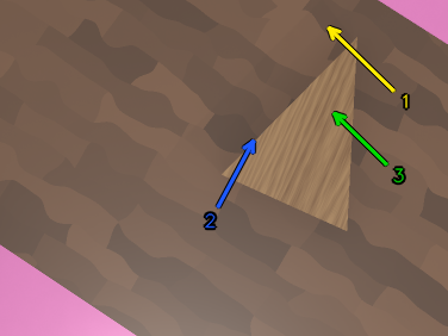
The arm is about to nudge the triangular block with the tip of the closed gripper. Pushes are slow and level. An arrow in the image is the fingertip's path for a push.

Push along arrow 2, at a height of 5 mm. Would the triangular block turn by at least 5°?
Yes.

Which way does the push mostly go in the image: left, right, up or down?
up

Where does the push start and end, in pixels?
From [218, 206] to [253, 141]
